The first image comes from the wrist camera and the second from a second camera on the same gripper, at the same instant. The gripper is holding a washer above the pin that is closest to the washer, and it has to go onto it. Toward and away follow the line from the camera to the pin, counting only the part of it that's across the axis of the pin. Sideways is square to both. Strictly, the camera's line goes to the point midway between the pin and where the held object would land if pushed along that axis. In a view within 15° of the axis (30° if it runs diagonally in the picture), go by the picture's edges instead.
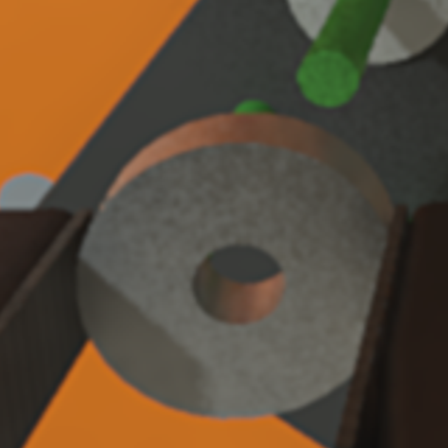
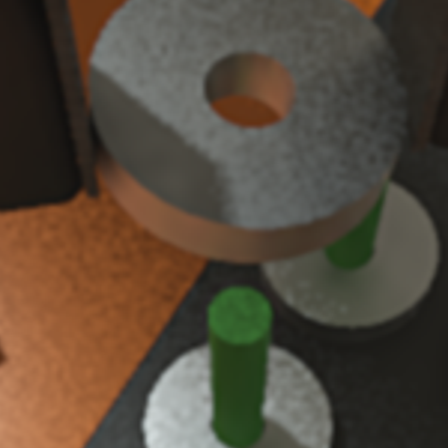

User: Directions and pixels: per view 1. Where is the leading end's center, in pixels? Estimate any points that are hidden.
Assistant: [250, 246]
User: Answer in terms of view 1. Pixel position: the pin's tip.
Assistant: [328, 78]
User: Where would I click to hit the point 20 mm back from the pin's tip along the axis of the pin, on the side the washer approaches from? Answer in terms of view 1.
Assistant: [285, 170]
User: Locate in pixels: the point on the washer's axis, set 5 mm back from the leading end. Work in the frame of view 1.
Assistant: [239, 282]
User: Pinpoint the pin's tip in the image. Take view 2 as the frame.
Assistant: [240, 315]
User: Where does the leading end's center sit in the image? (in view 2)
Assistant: [242, 132]
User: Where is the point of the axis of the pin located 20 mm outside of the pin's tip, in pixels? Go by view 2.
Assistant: [241, 213]
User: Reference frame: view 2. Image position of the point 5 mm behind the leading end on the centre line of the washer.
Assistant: [249, 91]
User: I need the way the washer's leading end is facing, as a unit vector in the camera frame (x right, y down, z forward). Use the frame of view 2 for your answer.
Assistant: [-0.09, 0.33, 0.94]
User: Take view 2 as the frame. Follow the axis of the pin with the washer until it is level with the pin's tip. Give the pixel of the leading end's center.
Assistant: [239, 315]
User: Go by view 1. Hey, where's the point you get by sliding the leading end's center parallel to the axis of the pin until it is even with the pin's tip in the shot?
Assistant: [327, 78]
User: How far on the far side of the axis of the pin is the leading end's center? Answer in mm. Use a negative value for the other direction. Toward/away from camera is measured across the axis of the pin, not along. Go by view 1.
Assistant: 0.0
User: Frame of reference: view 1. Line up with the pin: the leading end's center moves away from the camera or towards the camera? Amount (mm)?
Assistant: 0.0 mm
